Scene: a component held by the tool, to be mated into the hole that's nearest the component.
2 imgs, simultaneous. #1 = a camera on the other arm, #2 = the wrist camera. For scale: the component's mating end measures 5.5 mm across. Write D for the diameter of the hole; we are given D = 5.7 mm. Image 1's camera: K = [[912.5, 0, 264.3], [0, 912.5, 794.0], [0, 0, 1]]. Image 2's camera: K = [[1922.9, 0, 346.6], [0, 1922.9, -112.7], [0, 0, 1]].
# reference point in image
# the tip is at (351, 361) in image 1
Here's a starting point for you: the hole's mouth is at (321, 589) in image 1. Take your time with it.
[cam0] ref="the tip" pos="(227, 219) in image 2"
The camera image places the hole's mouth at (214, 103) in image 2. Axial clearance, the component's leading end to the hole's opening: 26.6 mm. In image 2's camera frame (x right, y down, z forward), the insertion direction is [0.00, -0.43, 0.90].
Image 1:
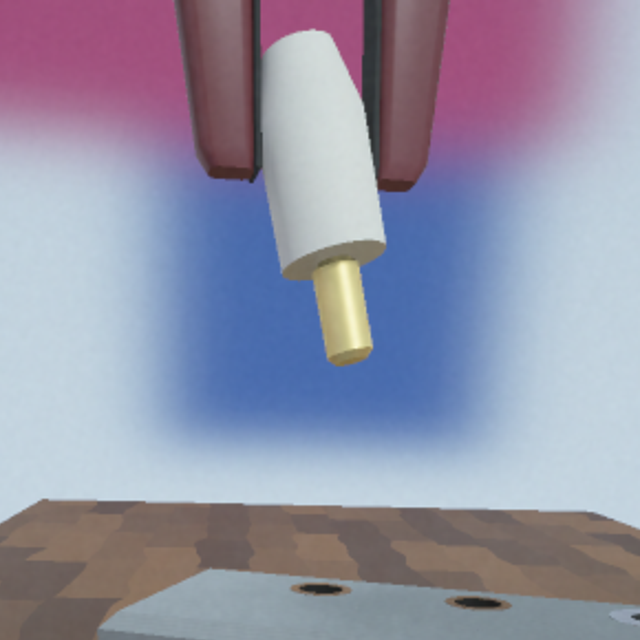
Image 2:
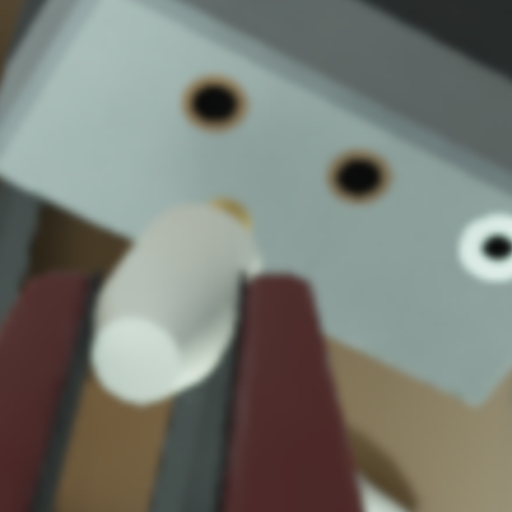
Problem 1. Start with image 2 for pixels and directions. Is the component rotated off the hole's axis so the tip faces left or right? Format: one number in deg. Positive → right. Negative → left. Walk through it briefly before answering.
Tip at (227, 219)
30 mm back along its center line: (144, 349)
If it were straight, that would be at (209, 412)
The difference has a component of 71.4 px left
At about 11.09 px/mm, that's 71.4 / 11.09 = 6.4 mm
Its back end leans asin(6.4 / 30) = 12° that way, so its tip points right
Final answer: 12

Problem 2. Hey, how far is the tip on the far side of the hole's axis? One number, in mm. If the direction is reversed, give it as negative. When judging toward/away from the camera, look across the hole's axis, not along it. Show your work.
Image 2: tip at (227, 219), hole at (214, 103)
Image 1: tip at (351, 361), hole at (321, 589)
Let g be the gap along the axis, d the offset away from image 2's camera, and s the offset to the right in image 2
s ≈ 2.8 mm
In image 2 it looks 11.8 mm out along the axis: 0.53 g + 0.85 d - 0.01 s = 11.8
In image 1 it looks 26.7 mm out along the axis: 0.98 g - 0.2 d + 0.04 s = 26.7
Solving: g = 26.6 mm, d = -2.7 mm
Final answer: -2.7

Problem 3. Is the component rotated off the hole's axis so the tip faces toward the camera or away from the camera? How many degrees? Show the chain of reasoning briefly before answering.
Tip at (227, 219)
30 mm back along its center line: (144, 349)
If it were straight, that would be at (209, 412)
The difference has a component of 48.3 px toward the camera
At about 8.76 px/mm, that's 48.3 / 8.76 = 5.5 mm
Its back end leans asin(5.5 / 30) = 11° that way, so its tip points away from the camera
Final answer: Away, 11°

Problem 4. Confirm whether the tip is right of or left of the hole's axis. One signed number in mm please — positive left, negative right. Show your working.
Tip at (227, 219), hole at (214, 103)
Gap along the axis ≈ 26.6 mm
Pushed straight in, it lands at (240, 86)
Its miss has a component of 23.9 px right
Scale that way ≈ 8.51 px/mm
Offset = 23.9 / 8.51 = 2.8 mm
Final answer: -2.8
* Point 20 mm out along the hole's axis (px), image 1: (329, 421)
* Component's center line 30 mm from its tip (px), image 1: (301, 75)
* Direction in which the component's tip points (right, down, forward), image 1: [0.21, 0.94, 0.25]
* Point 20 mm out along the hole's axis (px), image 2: (203, 201)
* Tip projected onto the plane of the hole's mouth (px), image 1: (338, 585)

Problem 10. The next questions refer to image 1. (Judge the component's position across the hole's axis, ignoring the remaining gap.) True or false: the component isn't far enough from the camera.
False

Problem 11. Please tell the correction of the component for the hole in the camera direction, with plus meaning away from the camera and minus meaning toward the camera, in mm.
-3.2 mm

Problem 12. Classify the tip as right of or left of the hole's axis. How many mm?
Right, 2.3 mm

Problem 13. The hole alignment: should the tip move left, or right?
Left
